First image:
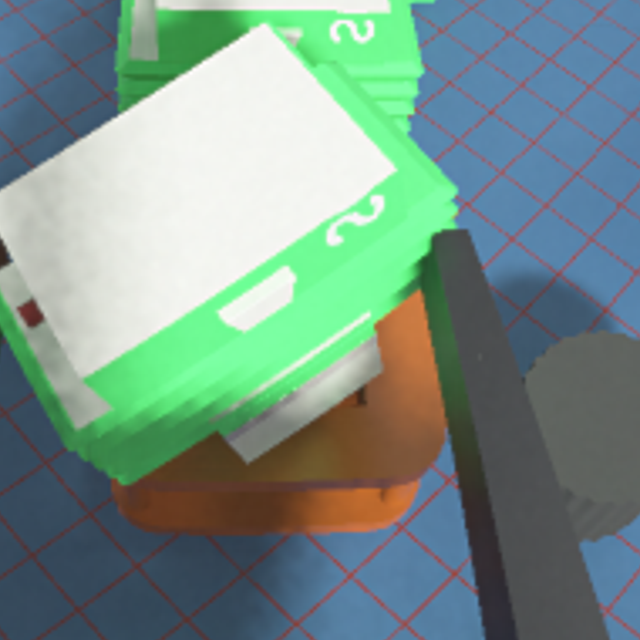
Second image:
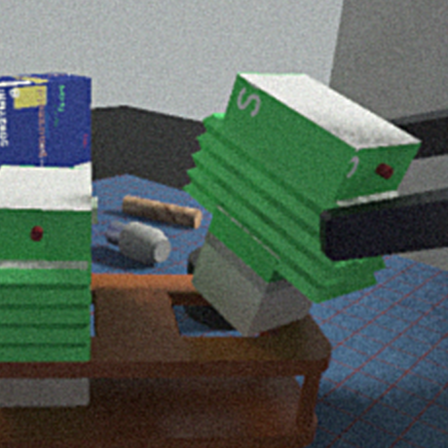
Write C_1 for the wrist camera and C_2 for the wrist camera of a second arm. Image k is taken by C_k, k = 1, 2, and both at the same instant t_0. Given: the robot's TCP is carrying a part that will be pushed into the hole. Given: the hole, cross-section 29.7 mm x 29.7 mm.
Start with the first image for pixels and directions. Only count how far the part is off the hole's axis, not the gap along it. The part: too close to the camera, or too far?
Too close
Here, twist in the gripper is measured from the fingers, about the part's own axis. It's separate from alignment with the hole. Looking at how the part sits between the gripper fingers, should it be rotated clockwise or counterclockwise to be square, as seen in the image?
Clockwise
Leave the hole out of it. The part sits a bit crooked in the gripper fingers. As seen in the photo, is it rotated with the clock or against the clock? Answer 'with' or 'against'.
against
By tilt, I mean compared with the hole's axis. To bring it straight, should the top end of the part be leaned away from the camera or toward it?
Lean it 11 degrees away from the camera.
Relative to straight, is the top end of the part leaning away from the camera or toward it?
It leans 11 degrees toward the camera.
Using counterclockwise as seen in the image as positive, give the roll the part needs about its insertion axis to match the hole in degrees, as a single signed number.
-31
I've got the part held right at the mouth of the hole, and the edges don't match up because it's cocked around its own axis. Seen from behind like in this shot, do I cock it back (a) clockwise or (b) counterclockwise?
a
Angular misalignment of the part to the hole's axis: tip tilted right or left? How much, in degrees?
11° right
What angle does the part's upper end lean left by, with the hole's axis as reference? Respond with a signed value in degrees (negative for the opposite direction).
11
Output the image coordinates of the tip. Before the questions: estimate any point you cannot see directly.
[272, 359]
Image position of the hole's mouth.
[272, 329]
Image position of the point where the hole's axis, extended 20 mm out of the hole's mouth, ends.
[279, 270]
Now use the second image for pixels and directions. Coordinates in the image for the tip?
[247, 301]
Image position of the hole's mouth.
[221, 312]
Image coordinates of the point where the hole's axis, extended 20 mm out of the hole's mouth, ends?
[228, 252]
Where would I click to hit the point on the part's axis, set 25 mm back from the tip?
[274, 235]
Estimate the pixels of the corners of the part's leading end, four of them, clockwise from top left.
[192, 285], [250, 271], [302, 317], [244, 337]
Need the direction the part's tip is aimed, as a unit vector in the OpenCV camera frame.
[-0.25, 0.78, 0.58]
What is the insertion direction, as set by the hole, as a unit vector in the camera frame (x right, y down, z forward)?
[-0.07, 0.91, 0.42]
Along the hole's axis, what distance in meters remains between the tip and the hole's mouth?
0.004 m
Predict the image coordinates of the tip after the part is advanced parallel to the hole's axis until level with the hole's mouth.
[246, 312]
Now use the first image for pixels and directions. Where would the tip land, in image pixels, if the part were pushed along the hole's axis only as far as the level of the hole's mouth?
[271, 369]
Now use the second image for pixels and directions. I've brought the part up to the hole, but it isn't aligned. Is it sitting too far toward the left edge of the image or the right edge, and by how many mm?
The right edge, 8 mm
